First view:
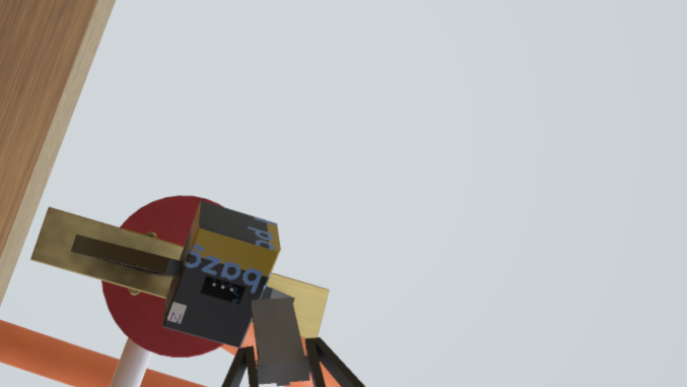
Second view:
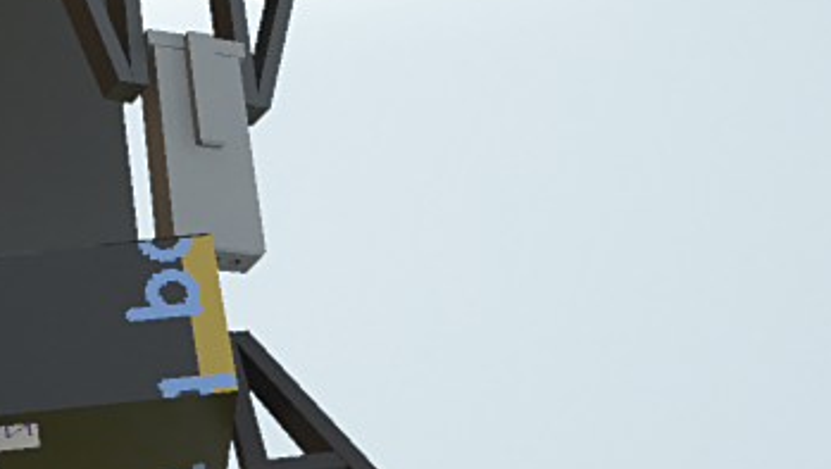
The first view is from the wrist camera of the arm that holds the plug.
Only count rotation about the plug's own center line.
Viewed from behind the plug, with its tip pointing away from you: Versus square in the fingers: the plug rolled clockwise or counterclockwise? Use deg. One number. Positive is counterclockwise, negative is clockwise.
-4.3
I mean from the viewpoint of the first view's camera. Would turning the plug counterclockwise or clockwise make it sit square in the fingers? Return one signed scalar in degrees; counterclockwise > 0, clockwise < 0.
4.3
